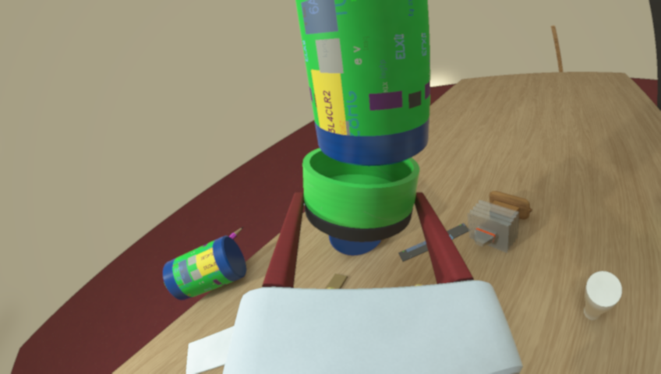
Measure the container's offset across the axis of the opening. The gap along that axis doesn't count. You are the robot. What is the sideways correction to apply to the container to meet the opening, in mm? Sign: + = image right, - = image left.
-6 mm

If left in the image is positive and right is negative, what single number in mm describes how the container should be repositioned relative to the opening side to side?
+6 mm

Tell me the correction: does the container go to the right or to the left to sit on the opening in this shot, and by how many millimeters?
To the left, 6 millimeters

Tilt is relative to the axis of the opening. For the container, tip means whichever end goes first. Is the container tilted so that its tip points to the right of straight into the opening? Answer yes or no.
yes

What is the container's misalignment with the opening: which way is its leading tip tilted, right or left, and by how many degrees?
Right, 6.4 degrees

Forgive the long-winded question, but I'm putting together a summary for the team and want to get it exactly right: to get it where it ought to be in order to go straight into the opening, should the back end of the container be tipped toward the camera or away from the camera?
Away

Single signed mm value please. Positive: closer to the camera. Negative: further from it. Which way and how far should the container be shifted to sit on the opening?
-6

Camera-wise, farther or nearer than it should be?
Nearer
